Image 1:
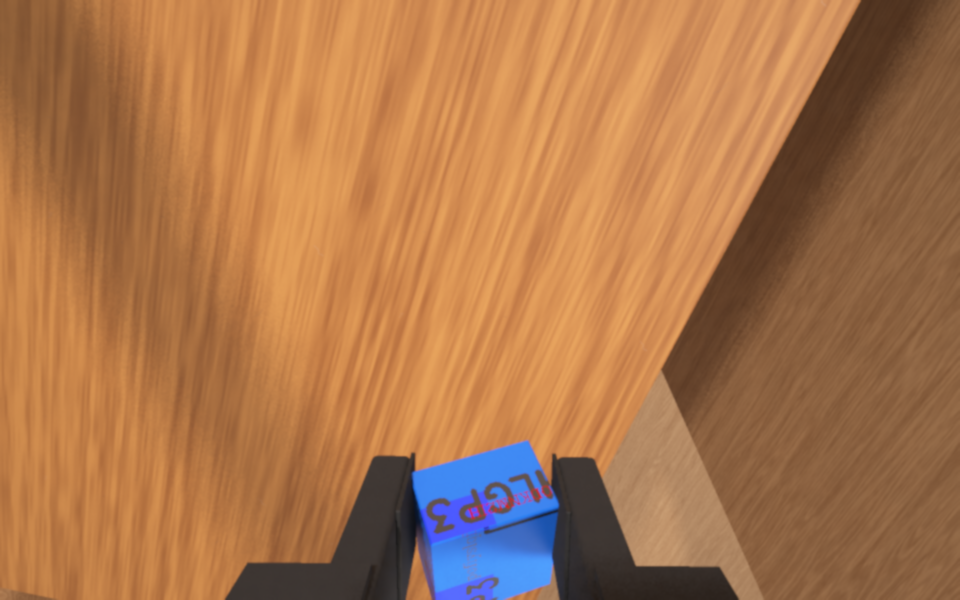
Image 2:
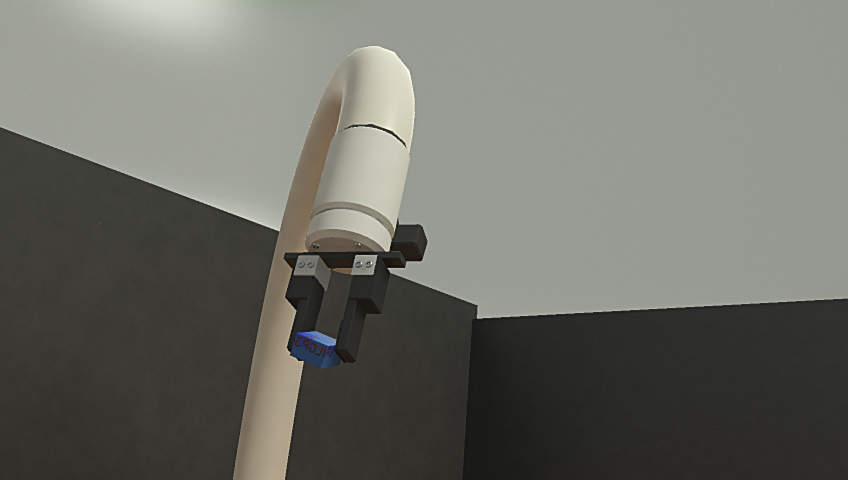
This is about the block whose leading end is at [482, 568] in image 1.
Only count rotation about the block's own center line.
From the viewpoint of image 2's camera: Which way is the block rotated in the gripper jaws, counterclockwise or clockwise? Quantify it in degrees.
Clockwise, 19 degrees

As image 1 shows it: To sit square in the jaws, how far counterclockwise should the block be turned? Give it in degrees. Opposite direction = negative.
-19
